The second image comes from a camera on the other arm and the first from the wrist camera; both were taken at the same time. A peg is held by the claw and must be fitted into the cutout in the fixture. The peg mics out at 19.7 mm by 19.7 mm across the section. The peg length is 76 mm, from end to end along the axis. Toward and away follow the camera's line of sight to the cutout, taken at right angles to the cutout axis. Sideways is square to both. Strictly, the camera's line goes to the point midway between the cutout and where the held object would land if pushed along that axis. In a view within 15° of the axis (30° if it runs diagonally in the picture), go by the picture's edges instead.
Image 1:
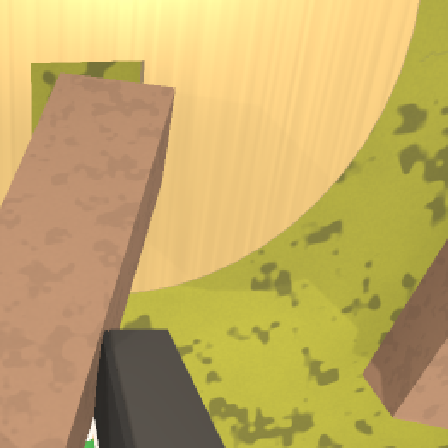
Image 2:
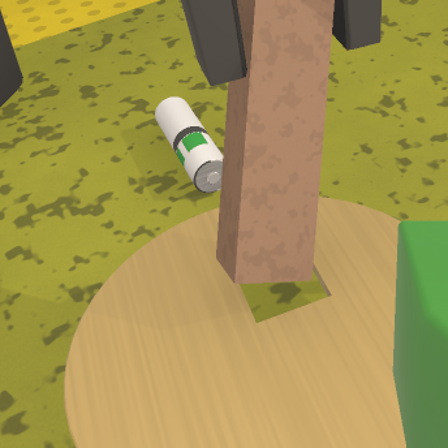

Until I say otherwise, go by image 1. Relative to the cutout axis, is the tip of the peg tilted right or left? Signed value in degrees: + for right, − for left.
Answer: 25
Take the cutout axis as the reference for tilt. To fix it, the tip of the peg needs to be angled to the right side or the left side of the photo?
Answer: It needs to be angled to the left side.
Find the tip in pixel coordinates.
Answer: (113, 129)
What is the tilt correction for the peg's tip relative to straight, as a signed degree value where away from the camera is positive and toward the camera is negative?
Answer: +14°
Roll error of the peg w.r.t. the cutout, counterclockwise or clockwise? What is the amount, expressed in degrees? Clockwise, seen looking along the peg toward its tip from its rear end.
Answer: Clockwise, 1°
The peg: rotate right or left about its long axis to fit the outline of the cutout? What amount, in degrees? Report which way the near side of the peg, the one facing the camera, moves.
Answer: Left, 1°
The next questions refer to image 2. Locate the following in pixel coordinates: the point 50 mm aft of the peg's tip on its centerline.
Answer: (277, 74)
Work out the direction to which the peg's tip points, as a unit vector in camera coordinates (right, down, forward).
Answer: [-0.08, 0.99, 0.07]
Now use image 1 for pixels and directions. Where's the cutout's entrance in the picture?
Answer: (86, 120)
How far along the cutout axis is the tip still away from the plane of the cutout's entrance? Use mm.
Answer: 6.8 mm
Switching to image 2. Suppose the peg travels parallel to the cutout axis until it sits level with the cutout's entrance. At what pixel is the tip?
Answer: (265, 287)
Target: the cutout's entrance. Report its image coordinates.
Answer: (281, 281)
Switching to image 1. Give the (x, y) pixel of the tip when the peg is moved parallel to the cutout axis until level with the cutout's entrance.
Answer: (109, 119)
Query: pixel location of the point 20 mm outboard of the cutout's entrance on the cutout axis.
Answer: (96, 153)
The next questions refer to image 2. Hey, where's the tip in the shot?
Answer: (262, 268)
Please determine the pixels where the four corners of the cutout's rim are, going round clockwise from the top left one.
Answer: (232, 269), (303, 244), (331, 295), (256, 323)
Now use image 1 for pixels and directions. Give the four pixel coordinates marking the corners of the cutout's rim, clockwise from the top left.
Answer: (31, 63), (144, 60), (136, 173), (32, 175)
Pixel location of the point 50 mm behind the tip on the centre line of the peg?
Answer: (35, 346)
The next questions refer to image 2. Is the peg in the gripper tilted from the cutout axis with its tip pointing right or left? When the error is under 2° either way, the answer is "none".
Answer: Left
